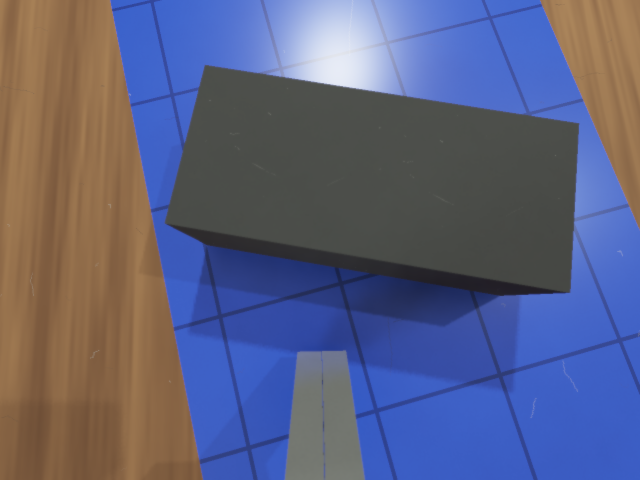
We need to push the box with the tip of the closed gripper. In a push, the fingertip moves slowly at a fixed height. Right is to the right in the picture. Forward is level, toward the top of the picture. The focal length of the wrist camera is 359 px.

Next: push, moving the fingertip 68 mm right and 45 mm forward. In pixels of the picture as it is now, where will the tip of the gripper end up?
(486, 247)

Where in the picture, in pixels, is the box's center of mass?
(368, 192)

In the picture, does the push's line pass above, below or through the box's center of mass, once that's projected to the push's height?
Below it

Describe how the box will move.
It slides, and turns counterclockwise by about 15° (seen from above).
